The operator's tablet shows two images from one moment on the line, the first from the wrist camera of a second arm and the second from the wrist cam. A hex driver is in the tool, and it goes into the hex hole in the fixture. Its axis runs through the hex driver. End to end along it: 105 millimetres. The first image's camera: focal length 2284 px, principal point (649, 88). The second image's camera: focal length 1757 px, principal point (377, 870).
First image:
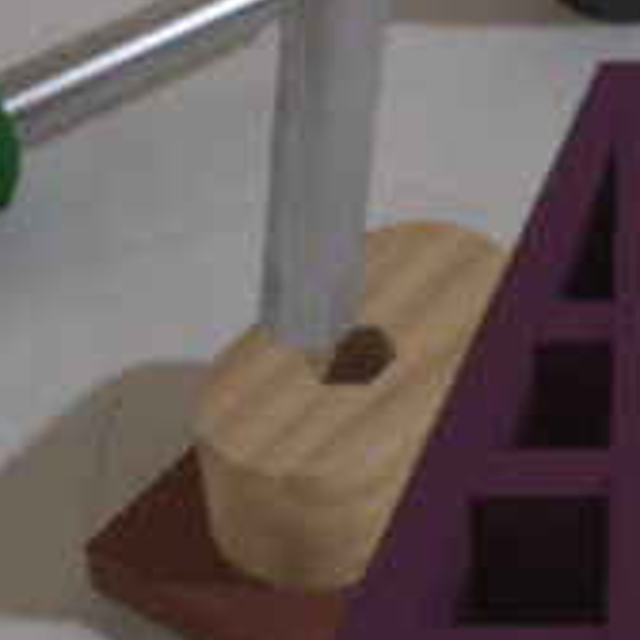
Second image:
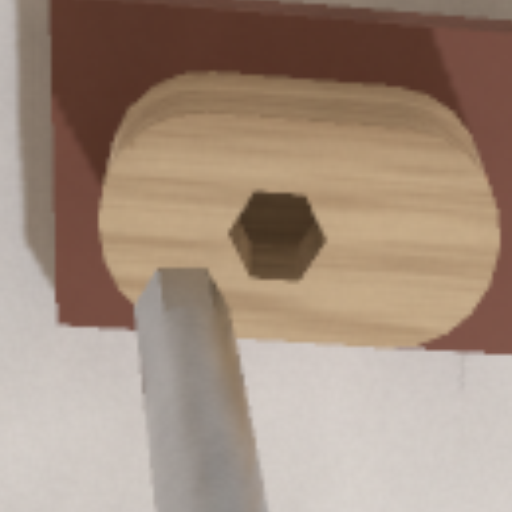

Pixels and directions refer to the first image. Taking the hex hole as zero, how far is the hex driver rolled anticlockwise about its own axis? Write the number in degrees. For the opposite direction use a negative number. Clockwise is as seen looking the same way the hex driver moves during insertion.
0
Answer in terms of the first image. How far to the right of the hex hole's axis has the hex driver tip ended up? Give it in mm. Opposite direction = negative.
-4.0
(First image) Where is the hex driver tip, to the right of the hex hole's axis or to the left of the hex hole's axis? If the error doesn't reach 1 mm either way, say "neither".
Left
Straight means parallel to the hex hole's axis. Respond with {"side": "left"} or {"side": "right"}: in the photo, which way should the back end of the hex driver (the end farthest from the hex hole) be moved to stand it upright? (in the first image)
{"side": "left"}
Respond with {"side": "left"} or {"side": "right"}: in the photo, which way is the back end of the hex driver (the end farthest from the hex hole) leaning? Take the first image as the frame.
{"side": "right"}
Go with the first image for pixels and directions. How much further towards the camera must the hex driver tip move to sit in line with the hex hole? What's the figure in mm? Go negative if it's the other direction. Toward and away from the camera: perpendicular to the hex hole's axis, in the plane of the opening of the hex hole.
-9.0
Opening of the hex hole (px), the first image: (350, 354)
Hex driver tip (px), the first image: (306, 325)
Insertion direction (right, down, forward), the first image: [0.00, 0.80, 0.60]
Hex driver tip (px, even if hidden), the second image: (181, 304)
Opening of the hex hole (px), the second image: (277, 237)
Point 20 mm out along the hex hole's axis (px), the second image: (279, 304)
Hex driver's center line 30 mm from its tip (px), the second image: (205, 465)
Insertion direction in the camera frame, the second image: [-0.05, -0.61, 0.79]
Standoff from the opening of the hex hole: 13.0 mm
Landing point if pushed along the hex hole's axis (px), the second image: (185, 261)
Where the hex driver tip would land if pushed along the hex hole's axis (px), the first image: (317, 420)
